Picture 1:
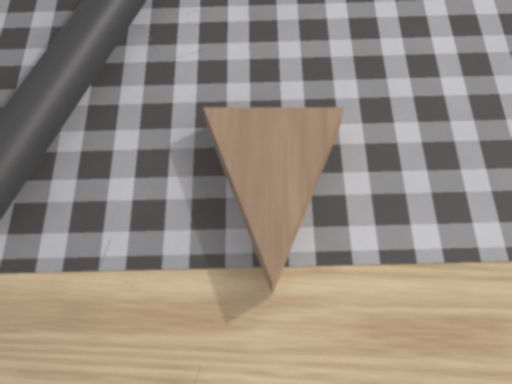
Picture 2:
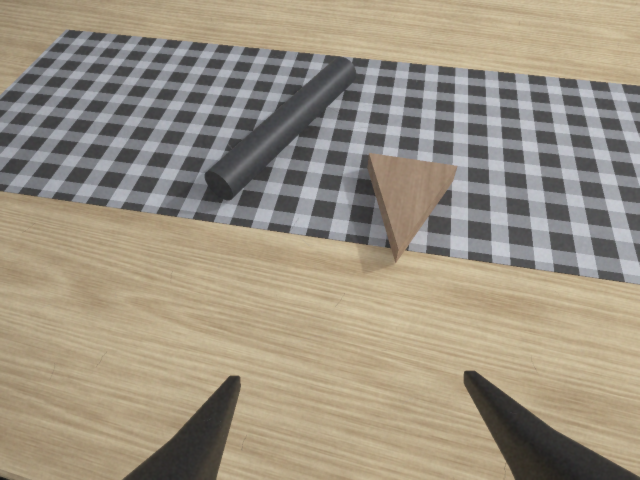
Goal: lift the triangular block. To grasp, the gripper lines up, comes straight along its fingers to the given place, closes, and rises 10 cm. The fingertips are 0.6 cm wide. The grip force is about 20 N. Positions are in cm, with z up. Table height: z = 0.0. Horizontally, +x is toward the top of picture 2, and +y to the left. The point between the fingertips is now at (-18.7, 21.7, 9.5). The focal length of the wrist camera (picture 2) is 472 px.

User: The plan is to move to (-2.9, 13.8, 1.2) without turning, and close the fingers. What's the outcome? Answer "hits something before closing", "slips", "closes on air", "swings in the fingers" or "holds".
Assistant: hits something before closing

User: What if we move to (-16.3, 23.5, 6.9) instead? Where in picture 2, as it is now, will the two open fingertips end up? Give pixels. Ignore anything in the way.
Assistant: (210, 346) and (390, 342)

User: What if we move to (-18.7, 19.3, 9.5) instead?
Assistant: (318, 381) and (540, 377)

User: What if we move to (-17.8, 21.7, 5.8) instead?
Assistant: (256, 395) and (436, 392)

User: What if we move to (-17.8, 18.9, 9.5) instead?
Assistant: (328, 353) and (543, 348)
